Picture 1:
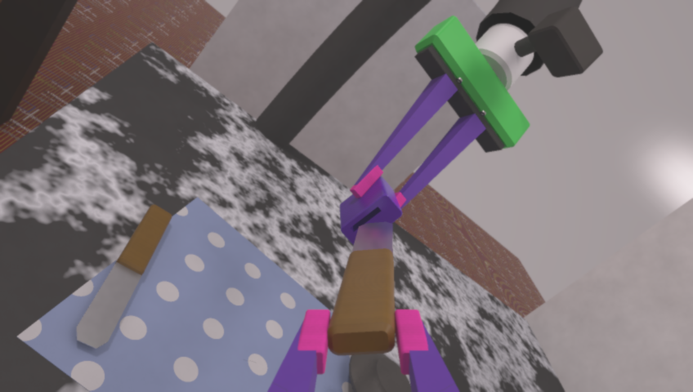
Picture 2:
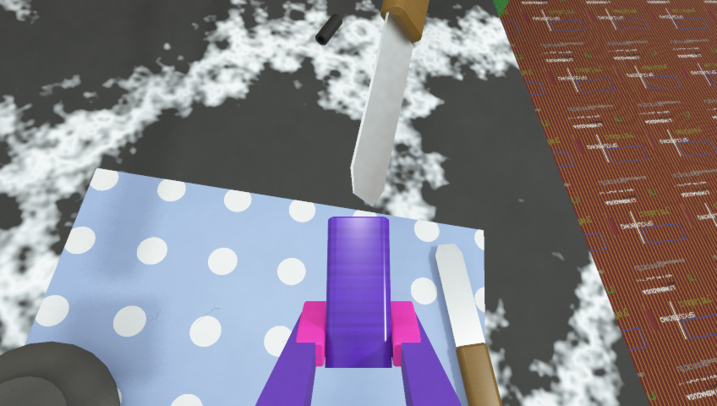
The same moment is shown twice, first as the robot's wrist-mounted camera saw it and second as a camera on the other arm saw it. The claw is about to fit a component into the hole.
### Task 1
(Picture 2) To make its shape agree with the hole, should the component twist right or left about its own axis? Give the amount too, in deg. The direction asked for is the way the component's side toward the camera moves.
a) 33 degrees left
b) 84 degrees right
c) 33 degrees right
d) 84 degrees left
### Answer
c
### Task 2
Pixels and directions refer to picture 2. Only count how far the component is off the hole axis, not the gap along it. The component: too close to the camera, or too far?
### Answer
Too close
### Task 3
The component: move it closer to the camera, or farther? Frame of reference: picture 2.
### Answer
Farther
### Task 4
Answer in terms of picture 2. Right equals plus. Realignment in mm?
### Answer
2.3 mm
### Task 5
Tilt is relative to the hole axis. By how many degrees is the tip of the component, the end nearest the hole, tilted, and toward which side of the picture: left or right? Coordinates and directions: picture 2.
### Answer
12° to the left
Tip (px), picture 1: [376, 223]
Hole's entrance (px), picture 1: [365, 219]
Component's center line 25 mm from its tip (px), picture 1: [374, 232]
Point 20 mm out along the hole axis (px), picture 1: [367, 231]
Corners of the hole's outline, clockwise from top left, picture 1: [349, 228], [377, 206], [381, 210], [353, 232]
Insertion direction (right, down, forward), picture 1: [-0.03, -0.34, 0.94]
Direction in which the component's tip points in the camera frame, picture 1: [0.10, -0.18, 0.98]
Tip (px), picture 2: [363, 200]
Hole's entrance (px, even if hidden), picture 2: [369, 233]
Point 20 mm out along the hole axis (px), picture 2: [369, 181]
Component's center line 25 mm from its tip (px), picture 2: [376, 138]
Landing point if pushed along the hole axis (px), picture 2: [363, 229]
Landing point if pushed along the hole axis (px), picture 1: [374, 216]
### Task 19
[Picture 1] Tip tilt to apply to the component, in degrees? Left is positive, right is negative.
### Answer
+5°
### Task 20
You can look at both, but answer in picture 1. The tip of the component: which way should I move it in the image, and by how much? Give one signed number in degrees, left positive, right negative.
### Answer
5°
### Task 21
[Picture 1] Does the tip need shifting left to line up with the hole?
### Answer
Yes
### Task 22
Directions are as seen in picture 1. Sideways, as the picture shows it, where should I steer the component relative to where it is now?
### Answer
Further left
